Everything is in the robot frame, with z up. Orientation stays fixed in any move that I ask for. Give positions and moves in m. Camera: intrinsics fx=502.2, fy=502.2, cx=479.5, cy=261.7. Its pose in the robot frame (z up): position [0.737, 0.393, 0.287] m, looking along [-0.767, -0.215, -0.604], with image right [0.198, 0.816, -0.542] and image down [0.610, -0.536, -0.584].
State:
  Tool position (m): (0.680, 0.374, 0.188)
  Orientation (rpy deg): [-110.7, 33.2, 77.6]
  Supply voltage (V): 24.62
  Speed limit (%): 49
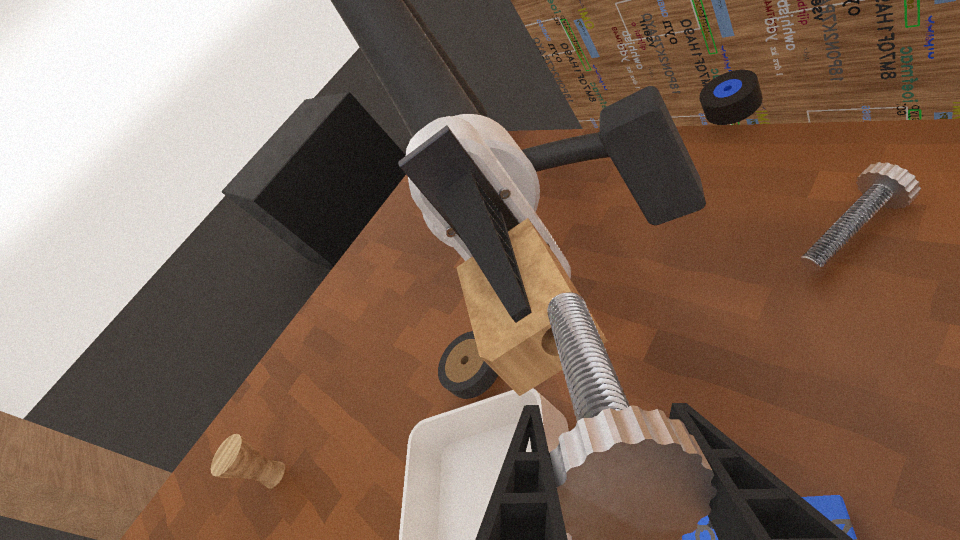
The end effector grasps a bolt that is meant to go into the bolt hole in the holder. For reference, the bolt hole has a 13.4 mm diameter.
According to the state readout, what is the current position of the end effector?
(0.680, 0.374, 0.188)
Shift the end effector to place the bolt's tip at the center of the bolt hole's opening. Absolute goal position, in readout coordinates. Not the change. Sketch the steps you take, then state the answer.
Now at (0.680, 0.374, 0.188)
Move by (0.000, -0.007, -0.011)
x: 0.680 + 0.000 = 0.680
y: 0.374 - 0.007 = 0.367
z: 0.188 - 0.011 = 0.177
Final answer: (0.680, 0.367, 0.177)
